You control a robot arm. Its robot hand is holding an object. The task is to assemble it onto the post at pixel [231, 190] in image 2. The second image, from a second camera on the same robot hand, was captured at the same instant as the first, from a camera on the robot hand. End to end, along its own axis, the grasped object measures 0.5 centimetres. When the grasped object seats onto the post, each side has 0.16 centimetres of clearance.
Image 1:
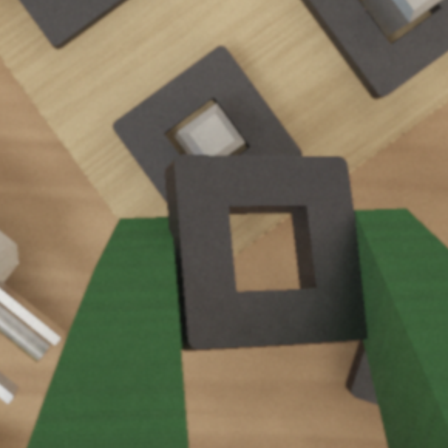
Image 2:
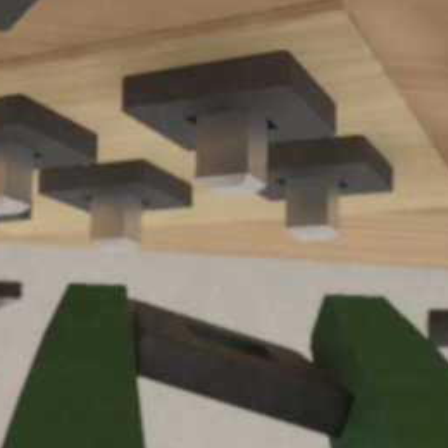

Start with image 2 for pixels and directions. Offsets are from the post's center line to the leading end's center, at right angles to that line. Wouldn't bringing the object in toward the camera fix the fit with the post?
No
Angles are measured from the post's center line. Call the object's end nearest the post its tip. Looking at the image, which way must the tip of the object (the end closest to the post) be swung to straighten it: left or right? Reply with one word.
left
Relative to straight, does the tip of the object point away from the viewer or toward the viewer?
toward
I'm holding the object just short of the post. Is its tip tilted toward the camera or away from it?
Toward the camera.
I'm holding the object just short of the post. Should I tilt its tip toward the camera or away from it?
Away from the camera.
